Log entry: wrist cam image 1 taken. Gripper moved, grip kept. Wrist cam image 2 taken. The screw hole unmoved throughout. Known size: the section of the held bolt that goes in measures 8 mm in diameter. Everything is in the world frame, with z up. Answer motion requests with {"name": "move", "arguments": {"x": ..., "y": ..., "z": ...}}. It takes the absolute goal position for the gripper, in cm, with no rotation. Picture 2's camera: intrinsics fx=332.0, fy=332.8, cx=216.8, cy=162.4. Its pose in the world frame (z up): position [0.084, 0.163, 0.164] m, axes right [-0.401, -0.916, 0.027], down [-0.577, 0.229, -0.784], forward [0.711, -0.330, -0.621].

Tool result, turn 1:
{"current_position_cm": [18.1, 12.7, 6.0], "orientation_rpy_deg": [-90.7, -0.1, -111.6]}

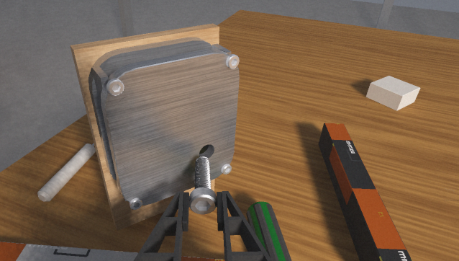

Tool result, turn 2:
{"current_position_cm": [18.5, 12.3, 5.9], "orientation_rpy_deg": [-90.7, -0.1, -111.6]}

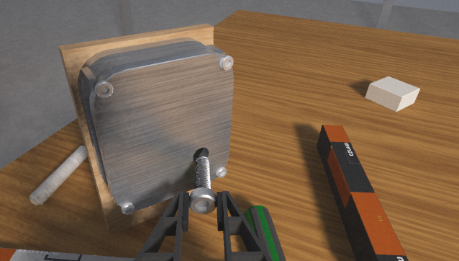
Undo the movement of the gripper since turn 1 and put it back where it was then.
{"name": "move", "arguments": {"x": 18.1, "y": 12.7, "z": 6.0}}
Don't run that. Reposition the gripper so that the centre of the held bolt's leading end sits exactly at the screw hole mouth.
{"name": "move", "arguments": {"x": 18.9, "y": 12.2, "z": 6.0}}
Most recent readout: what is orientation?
[-90.7, -0.1, -111.6]
